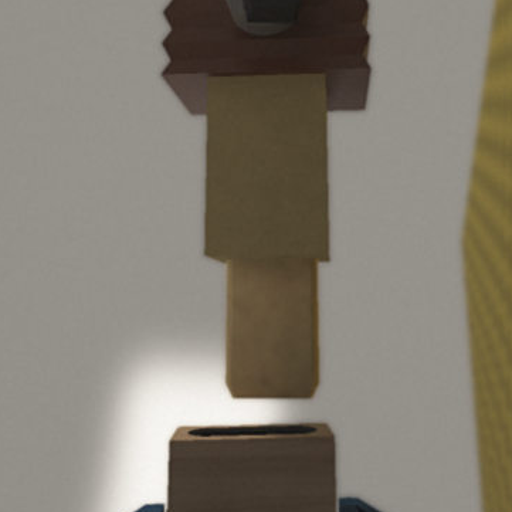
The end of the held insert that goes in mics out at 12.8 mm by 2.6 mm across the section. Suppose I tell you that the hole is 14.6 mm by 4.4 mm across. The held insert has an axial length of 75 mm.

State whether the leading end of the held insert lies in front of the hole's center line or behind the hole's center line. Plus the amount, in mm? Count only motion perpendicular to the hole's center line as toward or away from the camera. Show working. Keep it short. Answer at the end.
Leading end at (272,398), hole at (252,430)
Gap along the axis ≈ 2.6 mm
Pushed straight in, it lands at (272,418)
Its miss has a component of 11.6 px away from the viewer
Scale that way ≈ 1.48 px/mm
Offset = 11.6 / 1.48 = 7.8 mm
So: 7.8 mm behind
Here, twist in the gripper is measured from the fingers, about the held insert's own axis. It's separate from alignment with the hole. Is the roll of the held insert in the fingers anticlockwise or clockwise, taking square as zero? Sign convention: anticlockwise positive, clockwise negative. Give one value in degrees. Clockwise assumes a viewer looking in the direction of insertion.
-8
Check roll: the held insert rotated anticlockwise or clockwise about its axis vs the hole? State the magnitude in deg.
8 deg clockwise
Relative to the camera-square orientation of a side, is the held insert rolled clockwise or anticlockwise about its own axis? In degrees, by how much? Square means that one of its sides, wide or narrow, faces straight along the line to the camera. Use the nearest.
6 deg clockwise
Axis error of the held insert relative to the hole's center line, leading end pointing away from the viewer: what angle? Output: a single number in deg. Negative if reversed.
0
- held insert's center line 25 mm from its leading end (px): (272,213)
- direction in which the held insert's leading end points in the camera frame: [0.01, 0.98, -0.19]
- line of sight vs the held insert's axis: 82 deg
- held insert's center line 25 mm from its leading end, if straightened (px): (272,213)
